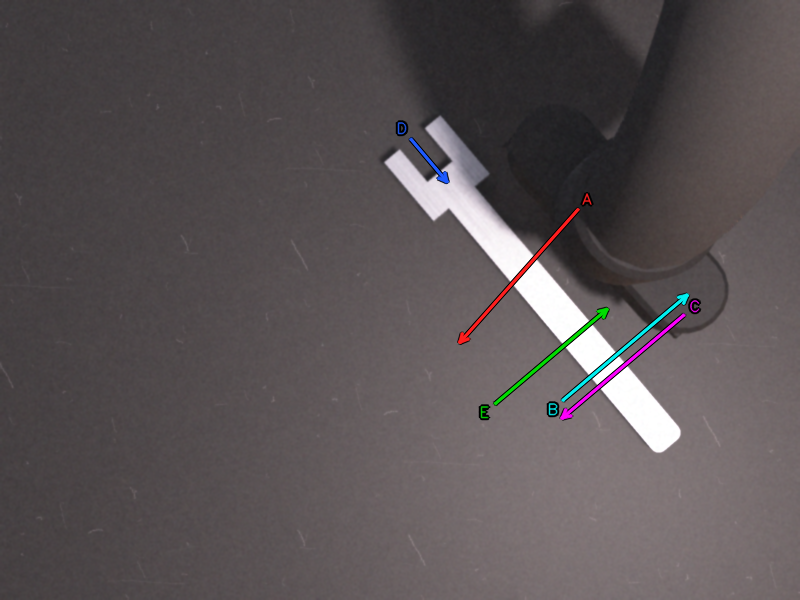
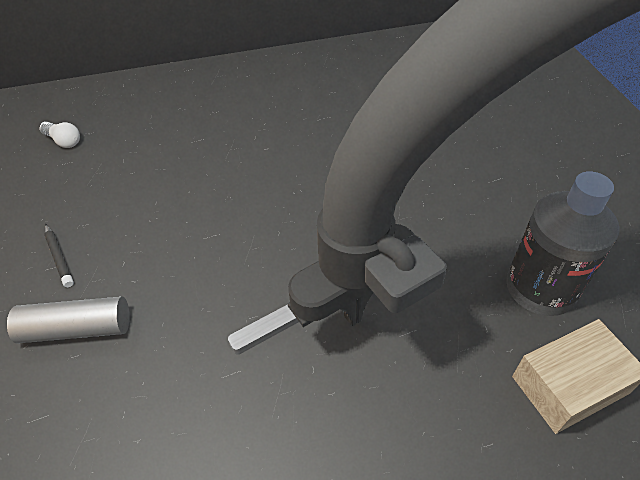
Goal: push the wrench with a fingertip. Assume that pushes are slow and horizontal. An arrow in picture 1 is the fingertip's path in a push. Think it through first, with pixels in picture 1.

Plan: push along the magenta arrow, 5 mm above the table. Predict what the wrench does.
Center of mass: [527, 277]
Path: [683, 315] to [562, 417]
Looking along the push, its line passes 66 mm left of the center of mass.
Pushing on the left turns it clockwise.
Answer: It slides, and turns clockwise by about 25° (seen from above).
